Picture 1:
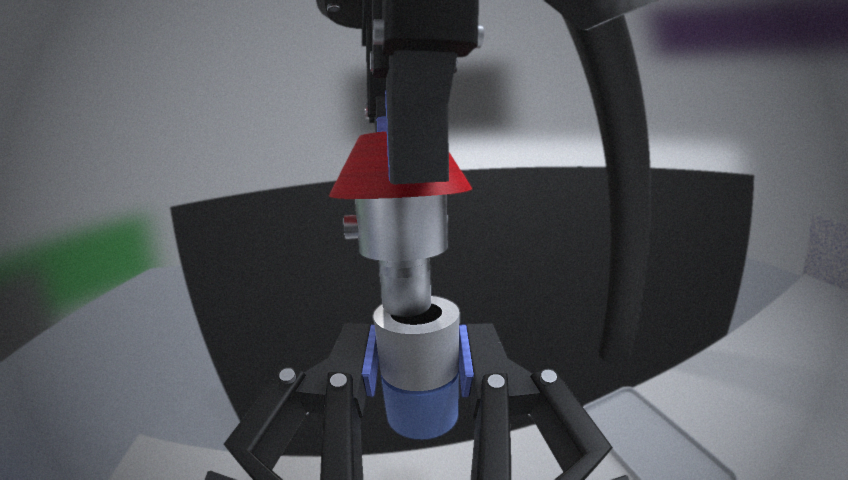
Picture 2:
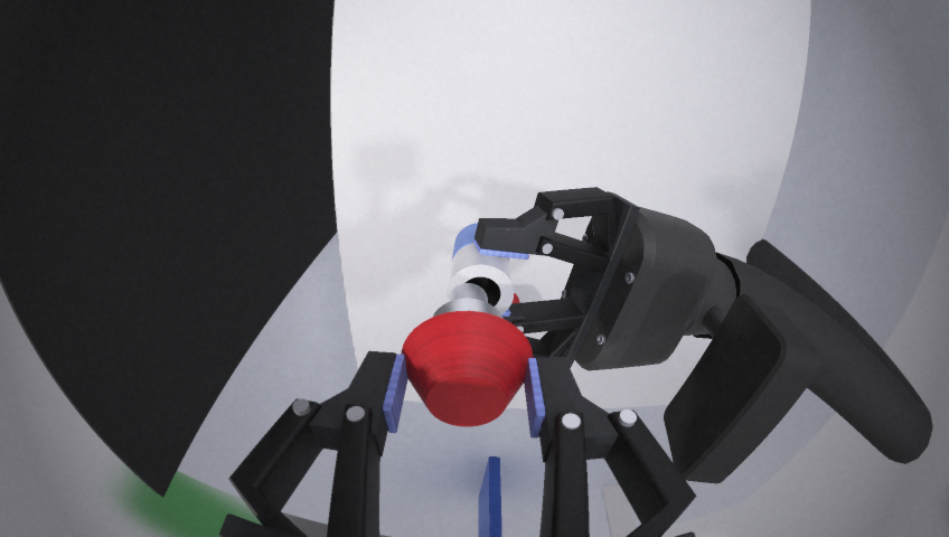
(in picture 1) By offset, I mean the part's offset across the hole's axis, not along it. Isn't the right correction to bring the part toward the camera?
Yes
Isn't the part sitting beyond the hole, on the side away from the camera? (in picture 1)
Yes
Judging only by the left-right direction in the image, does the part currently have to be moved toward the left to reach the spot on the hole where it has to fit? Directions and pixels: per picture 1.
No
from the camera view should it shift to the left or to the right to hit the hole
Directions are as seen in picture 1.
to the right
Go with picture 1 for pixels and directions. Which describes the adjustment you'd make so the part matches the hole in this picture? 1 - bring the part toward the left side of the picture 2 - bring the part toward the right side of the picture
2
